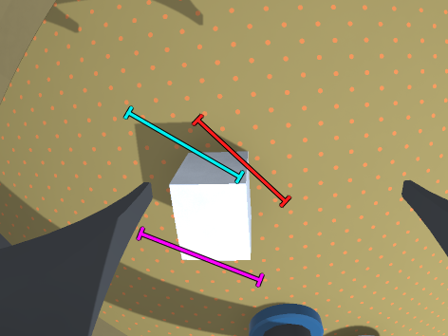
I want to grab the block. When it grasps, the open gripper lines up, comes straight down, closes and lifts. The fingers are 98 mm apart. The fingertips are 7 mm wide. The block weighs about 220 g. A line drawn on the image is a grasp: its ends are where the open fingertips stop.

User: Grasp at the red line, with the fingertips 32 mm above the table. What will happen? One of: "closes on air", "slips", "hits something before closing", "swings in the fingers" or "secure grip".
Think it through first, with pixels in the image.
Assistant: Open fingertips: [197, 119] and [285, 201]
Way in: clear.
The fingers overlap it by 37 mm from their tips.
They meet a corner or a slope.
That's too steep for friction to hold.
Answer: slips
